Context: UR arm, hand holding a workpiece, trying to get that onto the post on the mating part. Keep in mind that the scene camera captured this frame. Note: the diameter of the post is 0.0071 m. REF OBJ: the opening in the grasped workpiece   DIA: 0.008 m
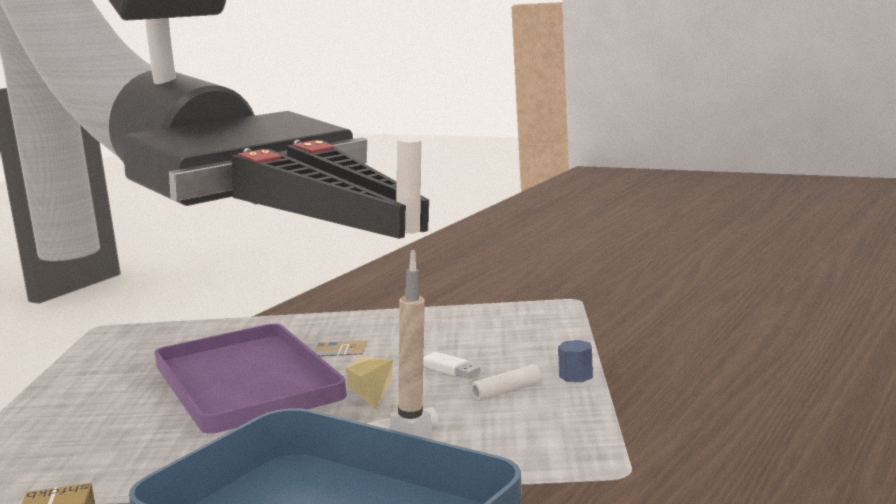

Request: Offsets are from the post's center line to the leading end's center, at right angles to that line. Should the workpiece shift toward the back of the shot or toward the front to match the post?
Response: Toward the back

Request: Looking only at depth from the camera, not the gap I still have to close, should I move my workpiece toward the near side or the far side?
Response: Toward the far side.

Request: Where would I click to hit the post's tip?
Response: [413, 250]

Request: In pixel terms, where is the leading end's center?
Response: [408, 230]

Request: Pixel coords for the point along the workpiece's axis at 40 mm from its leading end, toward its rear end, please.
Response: [409, 151]

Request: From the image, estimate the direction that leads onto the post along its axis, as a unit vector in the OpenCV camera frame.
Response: [-0.03, 0.94, 0.33]

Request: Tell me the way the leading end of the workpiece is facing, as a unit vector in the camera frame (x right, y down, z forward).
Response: [-0.03, 0.94, 0.33]

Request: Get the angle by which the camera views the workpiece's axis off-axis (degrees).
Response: 72 degrees

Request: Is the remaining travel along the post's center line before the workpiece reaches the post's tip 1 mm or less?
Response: No

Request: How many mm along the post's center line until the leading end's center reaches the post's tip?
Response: 12 mm

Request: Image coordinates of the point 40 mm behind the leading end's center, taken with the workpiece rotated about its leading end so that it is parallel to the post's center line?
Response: [409, 151]

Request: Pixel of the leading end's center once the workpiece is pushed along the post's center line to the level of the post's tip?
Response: [407, 252]
